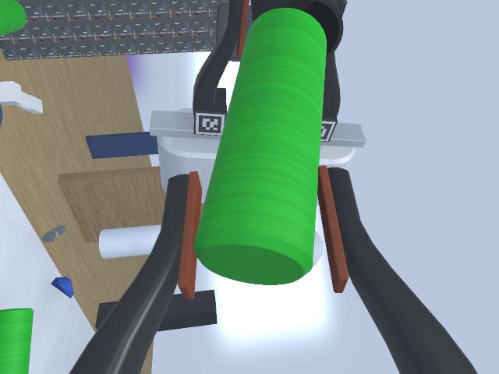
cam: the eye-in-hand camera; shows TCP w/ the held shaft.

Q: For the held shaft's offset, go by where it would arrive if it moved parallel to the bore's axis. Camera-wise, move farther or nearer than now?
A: Farther

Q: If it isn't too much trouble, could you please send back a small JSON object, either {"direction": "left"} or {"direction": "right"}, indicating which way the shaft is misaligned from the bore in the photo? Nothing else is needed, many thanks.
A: {"direction": "left"}

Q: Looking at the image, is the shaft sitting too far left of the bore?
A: Yes

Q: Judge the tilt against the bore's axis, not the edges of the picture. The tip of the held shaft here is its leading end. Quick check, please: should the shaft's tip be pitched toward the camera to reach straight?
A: Yes

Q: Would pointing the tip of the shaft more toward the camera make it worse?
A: No

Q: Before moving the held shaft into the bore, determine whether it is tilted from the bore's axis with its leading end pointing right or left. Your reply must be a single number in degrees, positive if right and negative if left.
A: 11.1

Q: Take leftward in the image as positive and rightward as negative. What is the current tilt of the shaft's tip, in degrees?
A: -11.1°
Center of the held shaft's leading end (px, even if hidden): (286, 42)
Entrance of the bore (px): (298, 37)
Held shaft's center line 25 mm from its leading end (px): (279, 88)
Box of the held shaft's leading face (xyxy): [252, 10, 321, 70]
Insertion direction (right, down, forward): [-0.07, -0.86, 0.50]
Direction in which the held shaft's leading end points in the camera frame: [0.14, -0.83, 0.54]
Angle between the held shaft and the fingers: 11.2 degrees
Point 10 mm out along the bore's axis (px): (302, 55)
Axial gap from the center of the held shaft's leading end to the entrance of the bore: 4 mm
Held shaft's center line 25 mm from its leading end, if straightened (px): (294, 91)
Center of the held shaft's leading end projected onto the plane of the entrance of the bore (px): (285, 36)
